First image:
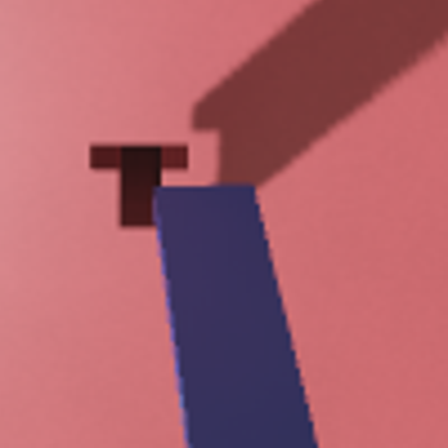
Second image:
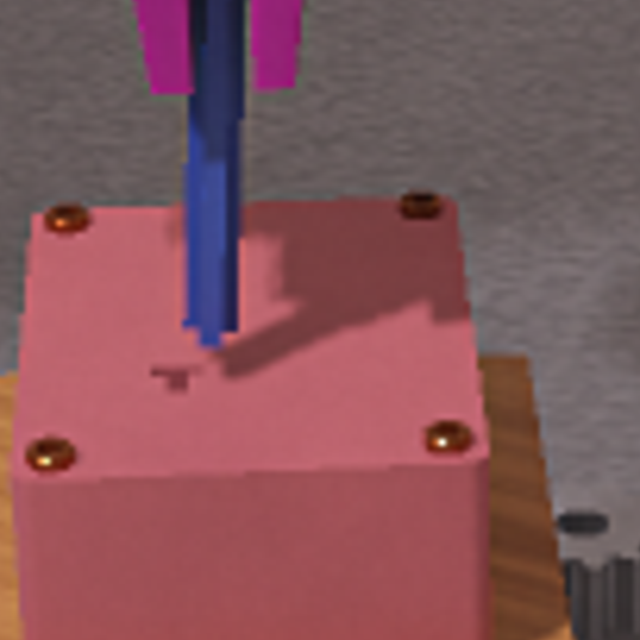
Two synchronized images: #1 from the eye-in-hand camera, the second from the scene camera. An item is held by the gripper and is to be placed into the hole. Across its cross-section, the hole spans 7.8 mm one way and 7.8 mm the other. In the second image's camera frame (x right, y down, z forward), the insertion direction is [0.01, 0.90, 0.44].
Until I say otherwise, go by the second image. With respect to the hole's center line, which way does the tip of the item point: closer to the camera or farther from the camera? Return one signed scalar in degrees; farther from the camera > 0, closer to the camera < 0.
0.4
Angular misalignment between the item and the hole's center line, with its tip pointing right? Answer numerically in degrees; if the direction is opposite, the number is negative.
-3.7
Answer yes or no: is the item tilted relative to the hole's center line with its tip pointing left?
yes
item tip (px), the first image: (203, 227)
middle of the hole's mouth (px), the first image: (139, 187)
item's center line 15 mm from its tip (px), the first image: (223, 340)
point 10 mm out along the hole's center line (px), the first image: (139, 252)
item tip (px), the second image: (210, 336)
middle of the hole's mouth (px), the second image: (177, 379)
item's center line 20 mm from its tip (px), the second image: (213, 207)
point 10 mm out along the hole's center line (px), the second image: (174, 315)
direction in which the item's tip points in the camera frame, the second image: [-0.06, 0.90, 0.44]
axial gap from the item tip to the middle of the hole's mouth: 7 mm
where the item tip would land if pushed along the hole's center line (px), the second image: (212, 377)
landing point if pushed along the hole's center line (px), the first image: (200, 185)
